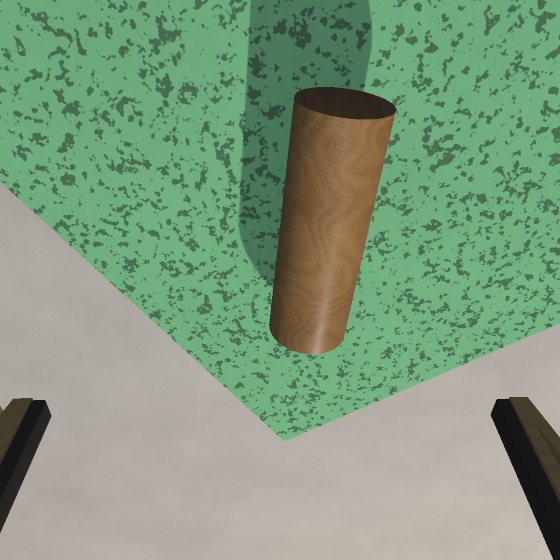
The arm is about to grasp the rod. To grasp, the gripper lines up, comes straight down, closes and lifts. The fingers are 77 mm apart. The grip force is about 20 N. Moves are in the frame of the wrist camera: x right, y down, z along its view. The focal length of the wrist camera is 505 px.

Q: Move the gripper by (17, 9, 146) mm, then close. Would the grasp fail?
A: Yes

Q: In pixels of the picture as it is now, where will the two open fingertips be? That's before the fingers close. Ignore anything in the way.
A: (230, 347) and (395, 347)

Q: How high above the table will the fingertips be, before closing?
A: 16 mm
